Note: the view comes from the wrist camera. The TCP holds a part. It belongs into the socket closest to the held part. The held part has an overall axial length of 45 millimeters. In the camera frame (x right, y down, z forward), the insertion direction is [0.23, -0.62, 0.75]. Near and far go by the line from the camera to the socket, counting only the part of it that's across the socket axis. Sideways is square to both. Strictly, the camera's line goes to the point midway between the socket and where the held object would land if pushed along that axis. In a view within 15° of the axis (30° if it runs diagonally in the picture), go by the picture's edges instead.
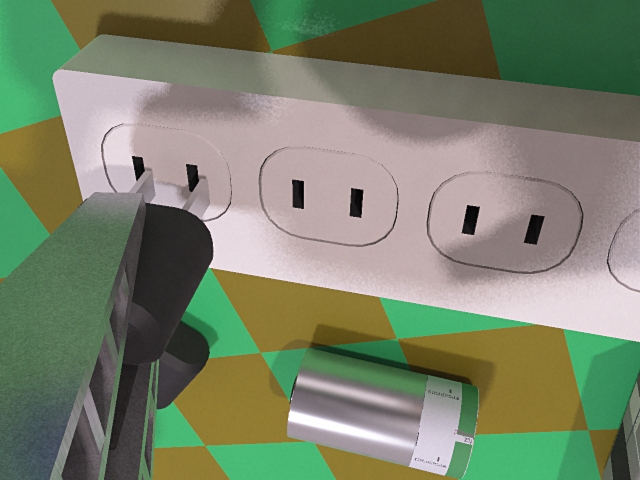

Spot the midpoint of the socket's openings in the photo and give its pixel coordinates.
(166, 174)
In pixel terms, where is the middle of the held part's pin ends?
(178, 186)
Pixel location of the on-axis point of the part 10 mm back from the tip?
(160, 213)
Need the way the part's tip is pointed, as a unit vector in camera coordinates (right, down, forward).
[0.22, -0.62, 0.75]
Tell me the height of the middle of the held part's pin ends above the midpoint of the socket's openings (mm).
3.3
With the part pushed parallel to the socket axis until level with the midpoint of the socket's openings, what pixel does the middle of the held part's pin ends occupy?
(184, 177)
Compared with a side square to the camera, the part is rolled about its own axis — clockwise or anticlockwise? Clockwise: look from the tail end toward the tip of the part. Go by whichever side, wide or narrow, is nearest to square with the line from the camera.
Anticlockwise
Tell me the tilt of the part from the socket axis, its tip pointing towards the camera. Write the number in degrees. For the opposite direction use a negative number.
0
